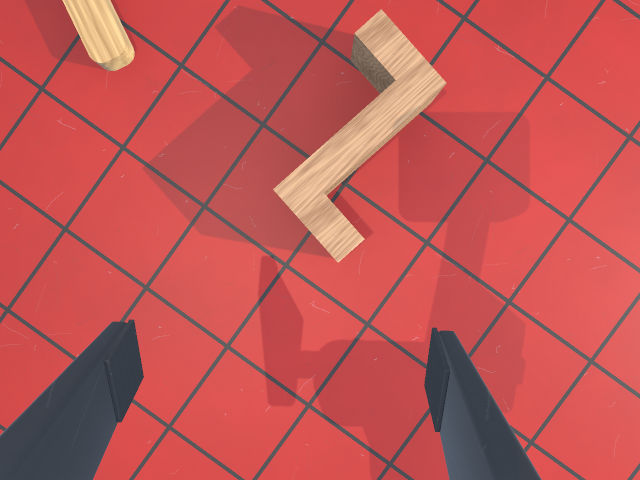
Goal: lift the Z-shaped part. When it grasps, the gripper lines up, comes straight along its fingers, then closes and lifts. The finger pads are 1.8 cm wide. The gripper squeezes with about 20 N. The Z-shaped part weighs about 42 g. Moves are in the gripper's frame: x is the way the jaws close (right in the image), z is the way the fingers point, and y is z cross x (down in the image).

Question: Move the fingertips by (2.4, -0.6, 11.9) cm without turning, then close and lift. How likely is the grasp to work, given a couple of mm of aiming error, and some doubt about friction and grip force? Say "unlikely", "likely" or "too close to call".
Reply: too close to call

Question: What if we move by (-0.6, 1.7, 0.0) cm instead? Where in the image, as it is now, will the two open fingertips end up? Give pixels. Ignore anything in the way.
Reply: (123, 399) and (395, 407)

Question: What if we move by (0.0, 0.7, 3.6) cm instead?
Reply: (181, 296) and (406, 302)
